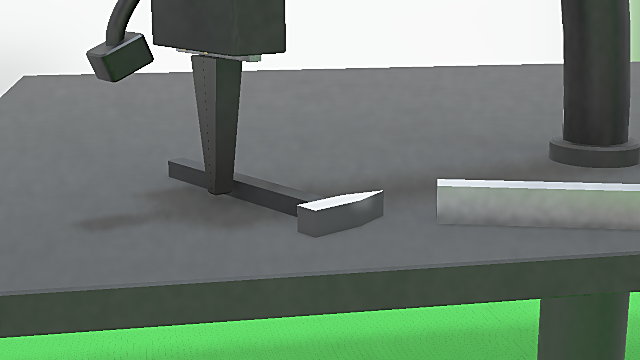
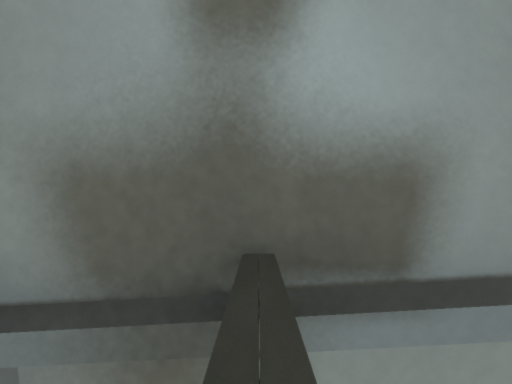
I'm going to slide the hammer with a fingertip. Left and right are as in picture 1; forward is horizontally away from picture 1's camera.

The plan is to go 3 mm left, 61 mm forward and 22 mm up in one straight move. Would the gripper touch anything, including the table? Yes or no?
Yes
